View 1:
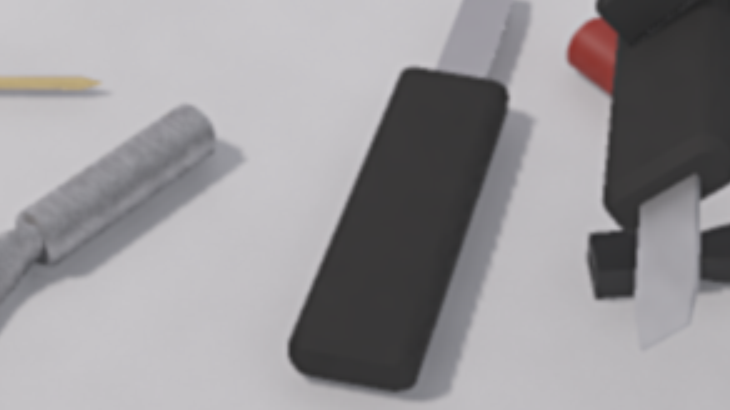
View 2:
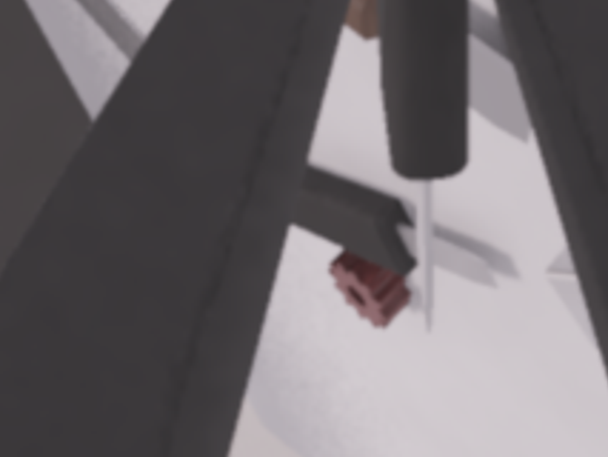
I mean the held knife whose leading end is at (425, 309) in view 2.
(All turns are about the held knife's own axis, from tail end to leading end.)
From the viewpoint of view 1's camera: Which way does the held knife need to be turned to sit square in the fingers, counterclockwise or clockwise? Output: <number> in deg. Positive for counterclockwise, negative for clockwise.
6
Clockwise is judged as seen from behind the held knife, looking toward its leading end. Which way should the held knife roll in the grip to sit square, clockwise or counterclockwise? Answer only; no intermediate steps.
Clockwise
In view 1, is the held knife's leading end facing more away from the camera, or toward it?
Toward
